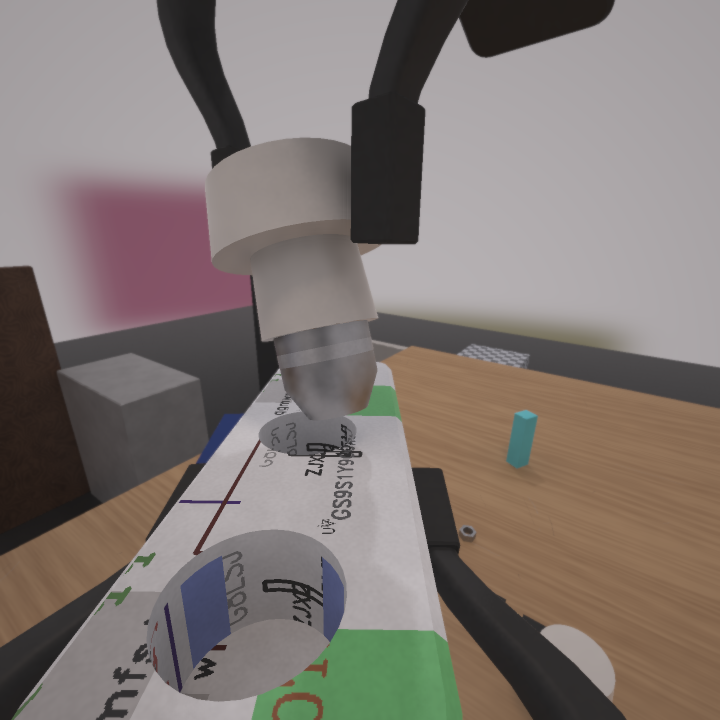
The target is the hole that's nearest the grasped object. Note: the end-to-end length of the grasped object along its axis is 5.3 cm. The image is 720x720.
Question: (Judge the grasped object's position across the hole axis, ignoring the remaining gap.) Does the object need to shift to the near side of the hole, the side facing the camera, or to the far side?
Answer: far

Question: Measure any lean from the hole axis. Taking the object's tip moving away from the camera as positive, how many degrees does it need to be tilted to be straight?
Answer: 14°

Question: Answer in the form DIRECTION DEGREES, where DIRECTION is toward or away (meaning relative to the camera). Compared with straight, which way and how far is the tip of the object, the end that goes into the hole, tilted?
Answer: toward 14

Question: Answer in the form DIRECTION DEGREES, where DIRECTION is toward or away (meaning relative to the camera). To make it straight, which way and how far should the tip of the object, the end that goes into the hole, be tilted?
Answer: away 14

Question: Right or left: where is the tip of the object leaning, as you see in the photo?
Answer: right

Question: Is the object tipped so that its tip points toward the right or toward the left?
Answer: Its tip points toward the right.

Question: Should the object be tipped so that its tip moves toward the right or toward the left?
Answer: Its tip should move toward the left.

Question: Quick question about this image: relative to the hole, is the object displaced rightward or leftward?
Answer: It's displaced rightward.

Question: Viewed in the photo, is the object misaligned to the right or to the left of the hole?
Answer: Right

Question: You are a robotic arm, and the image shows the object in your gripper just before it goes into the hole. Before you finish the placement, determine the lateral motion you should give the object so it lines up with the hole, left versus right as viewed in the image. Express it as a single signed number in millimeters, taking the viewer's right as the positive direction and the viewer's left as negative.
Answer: -7.4 mm
